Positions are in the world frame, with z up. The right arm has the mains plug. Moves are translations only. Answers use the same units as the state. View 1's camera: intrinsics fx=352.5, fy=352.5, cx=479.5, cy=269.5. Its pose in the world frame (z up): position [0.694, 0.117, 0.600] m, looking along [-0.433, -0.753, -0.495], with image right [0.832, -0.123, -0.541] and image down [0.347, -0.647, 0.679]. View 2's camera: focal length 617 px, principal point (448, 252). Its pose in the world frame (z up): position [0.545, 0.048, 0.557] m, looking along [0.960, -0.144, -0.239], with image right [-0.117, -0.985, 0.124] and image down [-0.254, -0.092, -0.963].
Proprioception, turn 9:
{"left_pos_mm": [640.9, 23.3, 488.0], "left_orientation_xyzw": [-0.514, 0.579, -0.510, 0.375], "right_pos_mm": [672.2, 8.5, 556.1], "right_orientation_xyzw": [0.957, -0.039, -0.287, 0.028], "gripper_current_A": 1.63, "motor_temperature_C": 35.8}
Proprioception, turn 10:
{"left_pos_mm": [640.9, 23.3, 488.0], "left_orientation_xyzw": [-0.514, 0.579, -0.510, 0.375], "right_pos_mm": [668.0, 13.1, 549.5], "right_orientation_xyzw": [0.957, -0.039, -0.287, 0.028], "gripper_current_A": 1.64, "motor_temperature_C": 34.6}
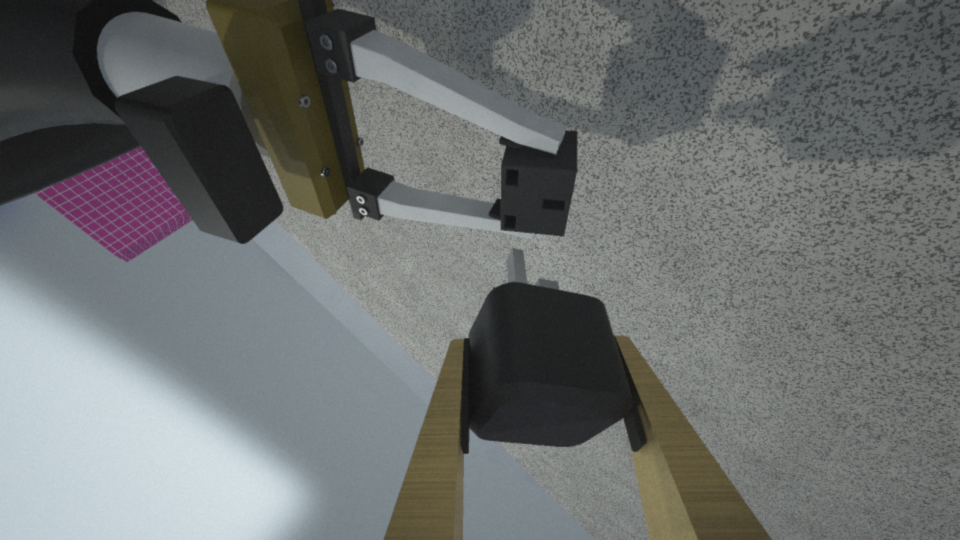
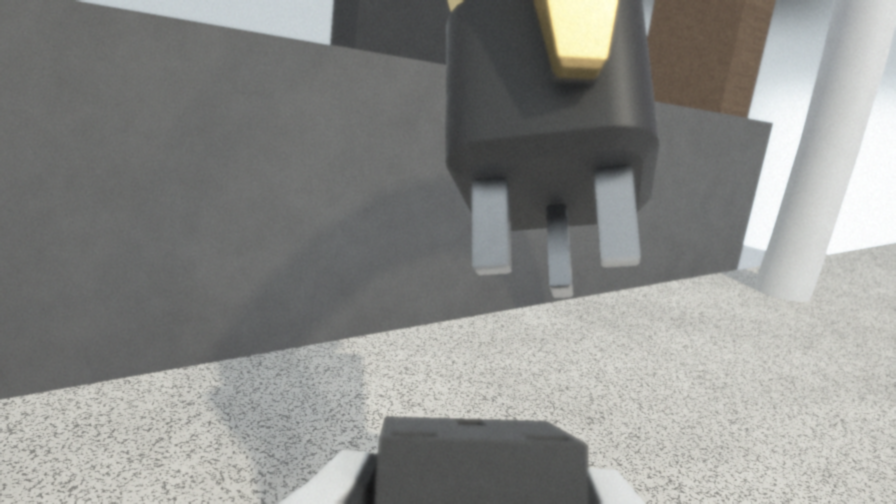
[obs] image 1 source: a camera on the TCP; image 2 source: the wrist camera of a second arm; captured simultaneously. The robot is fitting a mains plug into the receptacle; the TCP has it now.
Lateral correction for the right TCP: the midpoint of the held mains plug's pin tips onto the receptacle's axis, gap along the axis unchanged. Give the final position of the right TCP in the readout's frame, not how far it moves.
[668.3, 28.3, 548.8]

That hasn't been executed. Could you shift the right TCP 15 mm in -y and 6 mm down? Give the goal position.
[668.0, -1.9, 543.5]
